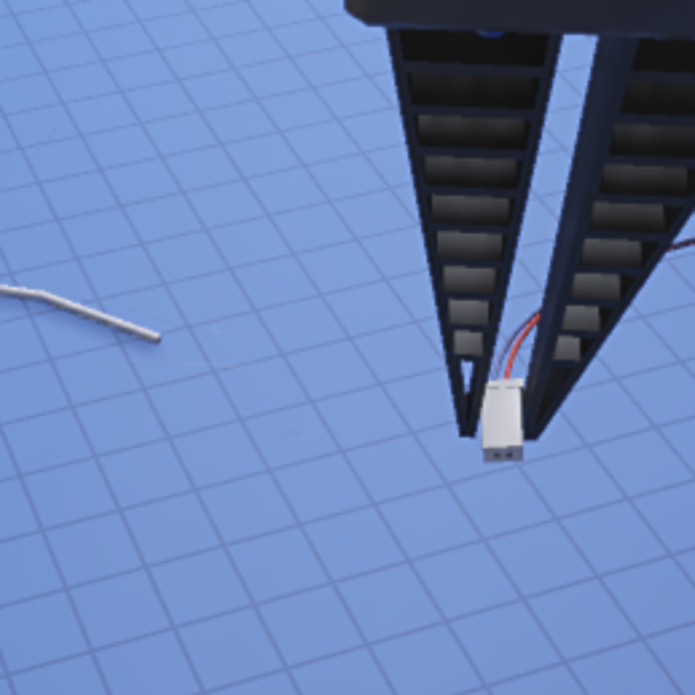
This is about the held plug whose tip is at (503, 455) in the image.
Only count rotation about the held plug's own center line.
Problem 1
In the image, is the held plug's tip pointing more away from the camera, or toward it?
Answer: toward
